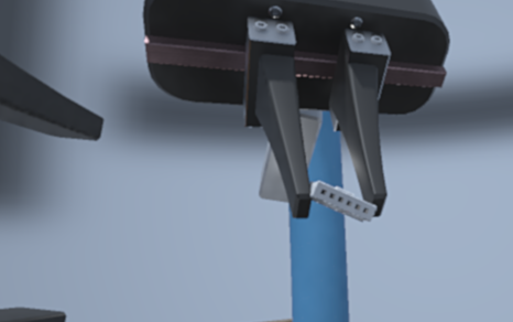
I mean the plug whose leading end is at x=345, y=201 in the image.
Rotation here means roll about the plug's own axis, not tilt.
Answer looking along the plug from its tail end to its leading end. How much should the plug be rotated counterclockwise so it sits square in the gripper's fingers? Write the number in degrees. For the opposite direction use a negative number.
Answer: -24
